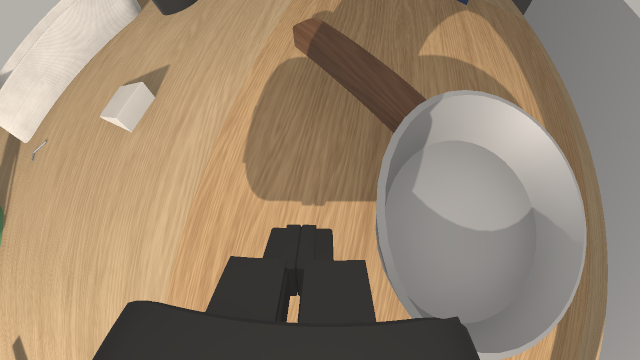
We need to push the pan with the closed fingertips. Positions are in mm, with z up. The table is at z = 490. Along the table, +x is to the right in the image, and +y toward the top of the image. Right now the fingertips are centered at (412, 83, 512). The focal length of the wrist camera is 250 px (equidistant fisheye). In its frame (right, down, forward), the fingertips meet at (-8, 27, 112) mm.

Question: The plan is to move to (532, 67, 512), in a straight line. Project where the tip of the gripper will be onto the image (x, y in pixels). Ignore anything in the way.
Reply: (519, 253)

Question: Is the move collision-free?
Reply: No
